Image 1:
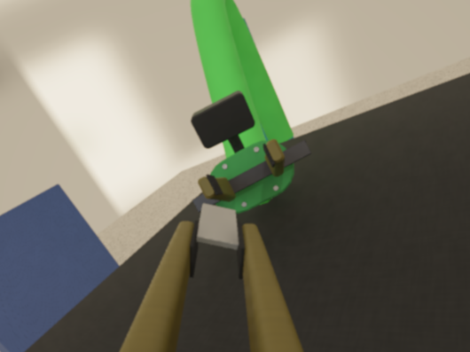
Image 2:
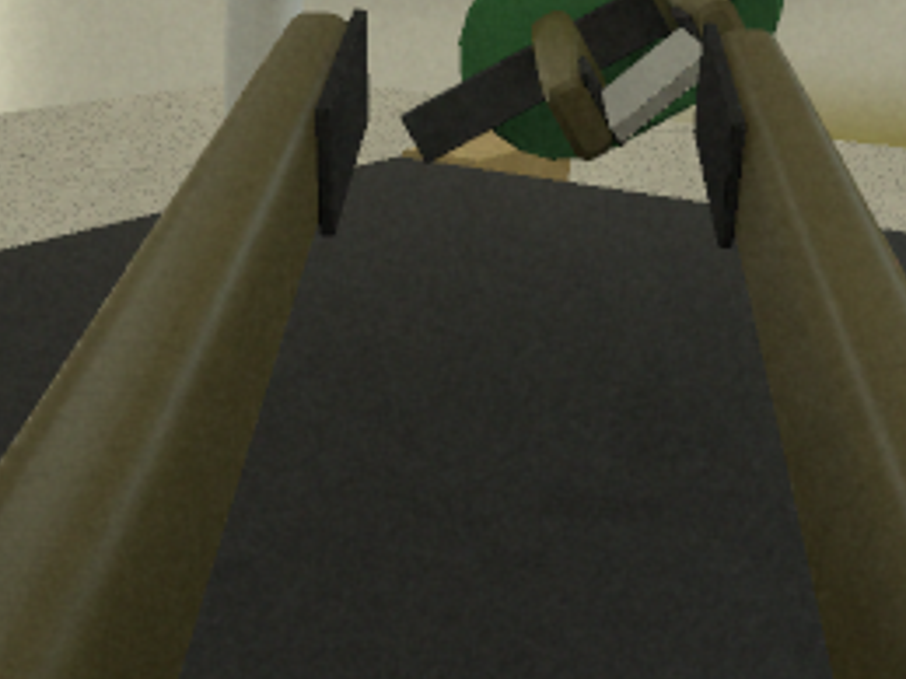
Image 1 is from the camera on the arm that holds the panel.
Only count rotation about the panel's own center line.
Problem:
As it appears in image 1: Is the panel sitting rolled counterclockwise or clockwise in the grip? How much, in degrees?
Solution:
11° clockwise
